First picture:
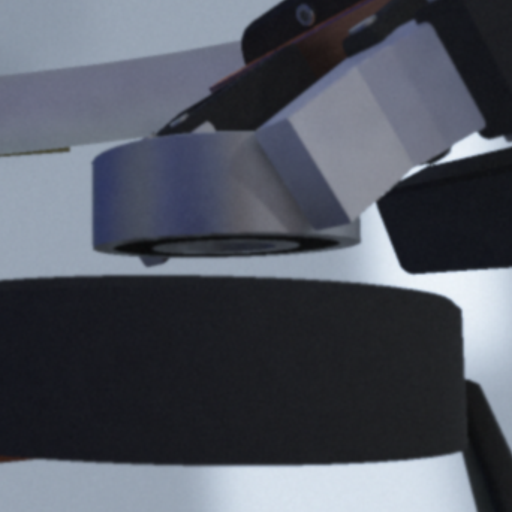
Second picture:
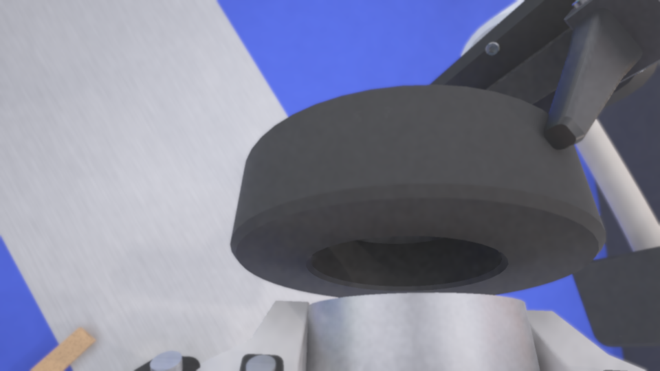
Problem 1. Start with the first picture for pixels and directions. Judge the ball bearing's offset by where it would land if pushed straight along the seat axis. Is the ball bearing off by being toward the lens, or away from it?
Away from the lens, 2.5 mm.
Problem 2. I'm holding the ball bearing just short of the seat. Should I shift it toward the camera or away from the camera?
I should shift it toward the camera.
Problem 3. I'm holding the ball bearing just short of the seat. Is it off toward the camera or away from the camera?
It's off away from the camera.
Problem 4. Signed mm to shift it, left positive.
4.9 mm
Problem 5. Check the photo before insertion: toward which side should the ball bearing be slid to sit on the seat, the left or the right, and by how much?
The left, 4.9 mm
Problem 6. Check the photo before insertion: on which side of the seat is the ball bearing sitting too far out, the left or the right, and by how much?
The right, 4.9 mm
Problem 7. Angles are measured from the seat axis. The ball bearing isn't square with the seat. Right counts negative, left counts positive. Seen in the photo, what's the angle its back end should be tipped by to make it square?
-2°
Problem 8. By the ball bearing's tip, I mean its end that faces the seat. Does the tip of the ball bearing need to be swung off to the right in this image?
No.
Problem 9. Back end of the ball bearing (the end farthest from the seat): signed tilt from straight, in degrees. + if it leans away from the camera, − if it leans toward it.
-3°
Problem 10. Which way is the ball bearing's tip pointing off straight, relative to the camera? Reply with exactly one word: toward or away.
away
